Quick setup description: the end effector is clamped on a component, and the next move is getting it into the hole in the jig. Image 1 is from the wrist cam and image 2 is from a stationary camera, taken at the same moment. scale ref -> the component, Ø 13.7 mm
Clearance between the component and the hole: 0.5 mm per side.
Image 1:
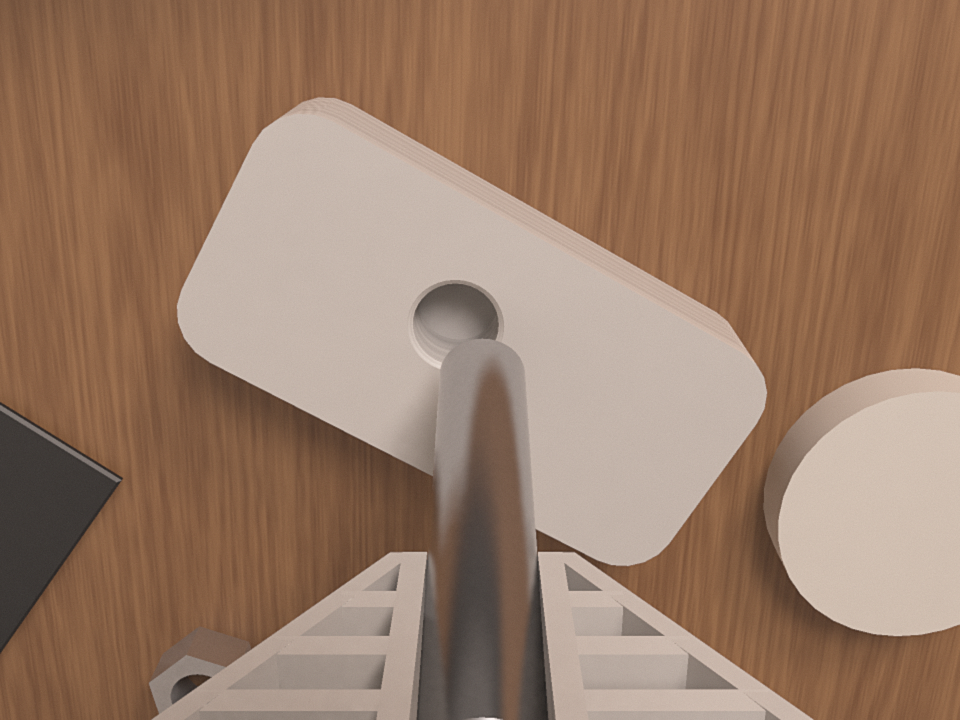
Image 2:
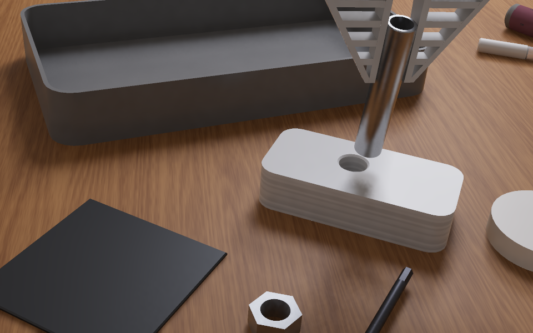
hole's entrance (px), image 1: [455, 326]
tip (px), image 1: [482, 375]
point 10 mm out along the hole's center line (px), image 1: [453, 347]
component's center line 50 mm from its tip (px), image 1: [482, 601]
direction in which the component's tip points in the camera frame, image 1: [0.00, -0.51, 0.86]
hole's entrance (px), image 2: [353, 162]
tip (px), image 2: [367, 148]
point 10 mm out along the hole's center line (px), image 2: [356, 146]
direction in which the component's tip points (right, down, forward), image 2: [-0.10, 0.72, 0.69]
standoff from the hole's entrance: 11 mm
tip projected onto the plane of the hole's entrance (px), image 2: [364, 167]
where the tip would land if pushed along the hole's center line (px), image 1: [483, 351]
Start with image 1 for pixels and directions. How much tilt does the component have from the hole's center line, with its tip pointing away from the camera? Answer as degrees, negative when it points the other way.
-10
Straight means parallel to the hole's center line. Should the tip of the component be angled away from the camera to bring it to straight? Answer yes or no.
yes
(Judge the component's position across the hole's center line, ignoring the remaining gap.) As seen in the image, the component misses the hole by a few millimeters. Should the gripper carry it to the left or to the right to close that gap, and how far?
To the left, 5 mm
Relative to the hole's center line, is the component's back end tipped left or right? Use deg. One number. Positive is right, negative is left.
+1
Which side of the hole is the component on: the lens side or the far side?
the far side
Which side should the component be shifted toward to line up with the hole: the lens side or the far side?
the lens side
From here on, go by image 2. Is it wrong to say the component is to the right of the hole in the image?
No
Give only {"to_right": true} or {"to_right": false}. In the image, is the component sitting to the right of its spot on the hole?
{"to_right": true}
